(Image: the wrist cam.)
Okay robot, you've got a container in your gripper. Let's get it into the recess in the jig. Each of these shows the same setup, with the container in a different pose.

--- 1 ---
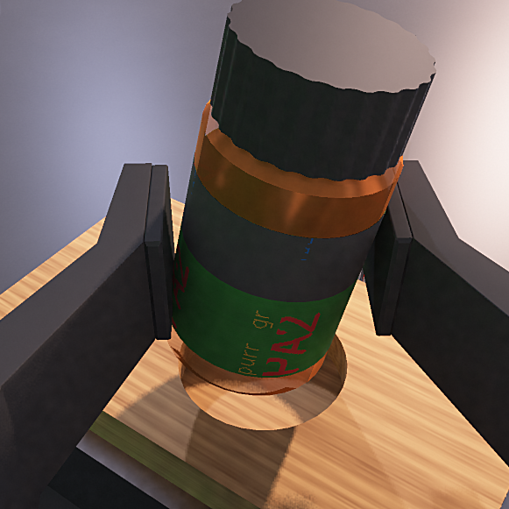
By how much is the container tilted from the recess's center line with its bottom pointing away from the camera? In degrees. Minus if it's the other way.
-1

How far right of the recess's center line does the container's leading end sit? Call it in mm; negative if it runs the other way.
-3.3

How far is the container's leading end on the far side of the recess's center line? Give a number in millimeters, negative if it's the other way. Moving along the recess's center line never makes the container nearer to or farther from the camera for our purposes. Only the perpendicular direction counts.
-0.8

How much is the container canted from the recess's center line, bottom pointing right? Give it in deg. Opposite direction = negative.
-11
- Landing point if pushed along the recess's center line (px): [243, 362]
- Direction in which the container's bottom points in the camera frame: [-0.20, 0.75, 0.63]

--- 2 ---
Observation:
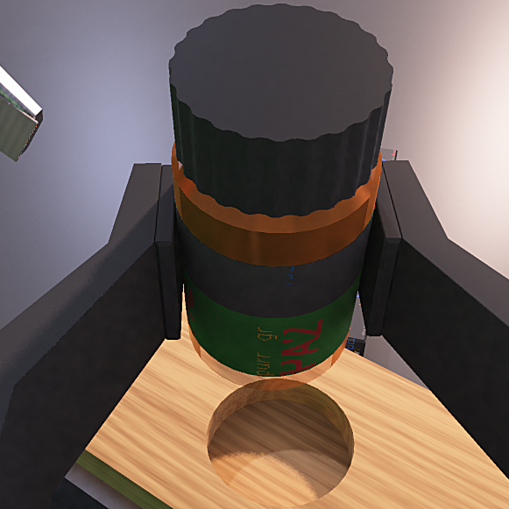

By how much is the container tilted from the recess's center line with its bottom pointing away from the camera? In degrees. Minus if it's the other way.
8

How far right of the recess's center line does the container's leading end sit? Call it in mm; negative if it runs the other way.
-3.4

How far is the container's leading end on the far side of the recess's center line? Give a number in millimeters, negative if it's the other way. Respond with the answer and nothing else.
2.1

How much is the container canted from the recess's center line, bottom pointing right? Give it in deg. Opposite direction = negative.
0
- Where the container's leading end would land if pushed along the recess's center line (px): [263, 427]
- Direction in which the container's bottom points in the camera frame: [0.00, 0.64, 0.77]

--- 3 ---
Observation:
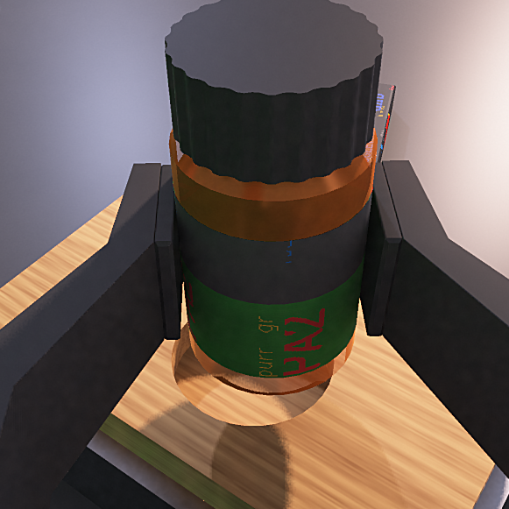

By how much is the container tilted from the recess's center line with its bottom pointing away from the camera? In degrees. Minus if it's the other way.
-1

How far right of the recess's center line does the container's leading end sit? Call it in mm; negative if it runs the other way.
3.2

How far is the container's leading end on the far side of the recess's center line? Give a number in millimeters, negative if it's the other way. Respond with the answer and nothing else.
-2.9

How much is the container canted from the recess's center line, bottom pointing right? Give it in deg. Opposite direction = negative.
2
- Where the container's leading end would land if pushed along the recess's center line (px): [270, 369]
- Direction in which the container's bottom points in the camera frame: [0.02, 0.74, 0.67]

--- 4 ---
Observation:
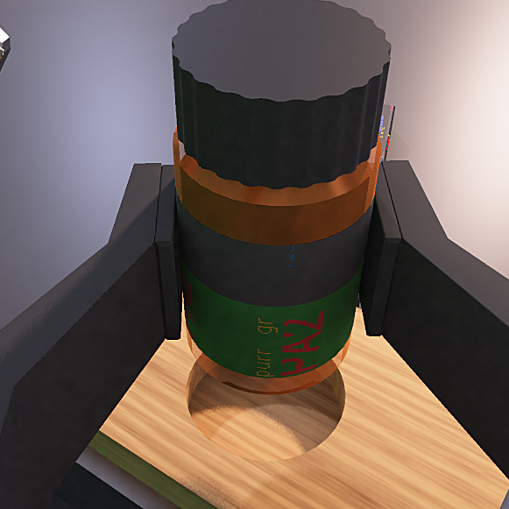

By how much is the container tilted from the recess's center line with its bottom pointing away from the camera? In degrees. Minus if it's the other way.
0

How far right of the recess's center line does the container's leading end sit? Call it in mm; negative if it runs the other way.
0.0

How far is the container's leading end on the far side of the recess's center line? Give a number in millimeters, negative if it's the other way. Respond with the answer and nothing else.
0.0

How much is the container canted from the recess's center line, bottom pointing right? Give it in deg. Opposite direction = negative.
0
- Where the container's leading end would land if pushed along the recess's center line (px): [265, 389]
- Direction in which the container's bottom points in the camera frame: [-0.01, 0.73, 0.69]

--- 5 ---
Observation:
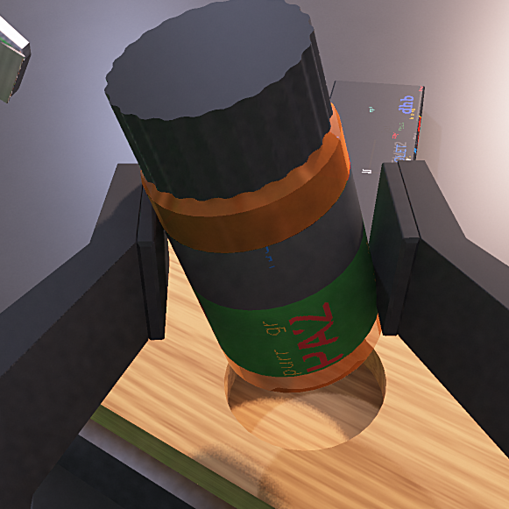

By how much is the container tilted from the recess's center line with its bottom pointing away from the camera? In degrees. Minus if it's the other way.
1

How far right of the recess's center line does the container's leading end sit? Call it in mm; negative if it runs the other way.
0.1

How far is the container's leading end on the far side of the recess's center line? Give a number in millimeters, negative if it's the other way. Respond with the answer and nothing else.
0.1

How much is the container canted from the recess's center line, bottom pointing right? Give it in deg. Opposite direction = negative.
11
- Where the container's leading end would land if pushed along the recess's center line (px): [304, 378]
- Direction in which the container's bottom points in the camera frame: [0.27, 0.69, 0.67]

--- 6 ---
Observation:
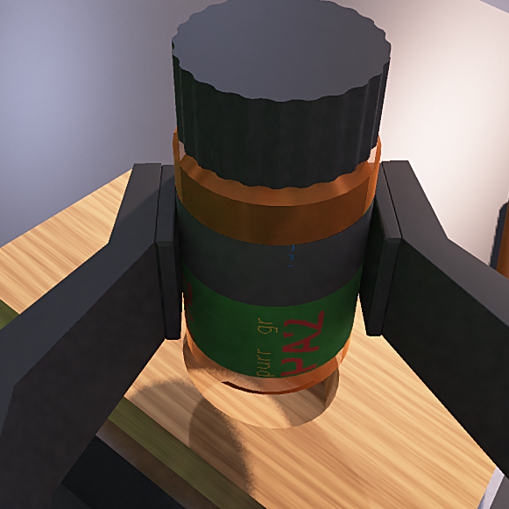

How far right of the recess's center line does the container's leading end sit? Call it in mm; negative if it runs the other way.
-0.7

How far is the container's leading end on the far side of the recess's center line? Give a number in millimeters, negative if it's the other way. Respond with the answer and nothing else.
-3.0

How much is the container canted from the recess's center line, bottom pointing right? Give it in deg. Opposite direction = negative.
14
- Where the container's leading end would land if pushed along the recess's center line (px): [253, 367]
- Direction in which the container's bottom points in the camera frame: [-0.01, 0.73, 0.69]
